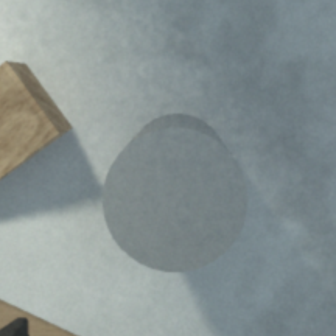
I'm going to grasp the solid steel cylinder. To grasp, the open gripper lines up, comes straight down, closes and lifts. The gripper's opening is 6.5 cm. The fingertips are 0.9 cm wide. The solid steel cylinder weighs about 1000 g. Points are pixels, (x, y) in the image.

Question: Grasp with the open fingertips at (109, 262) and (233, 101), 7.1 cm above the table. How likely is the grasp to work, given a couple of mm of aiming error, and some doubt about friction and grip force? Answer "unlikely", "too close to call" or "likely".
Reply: likely
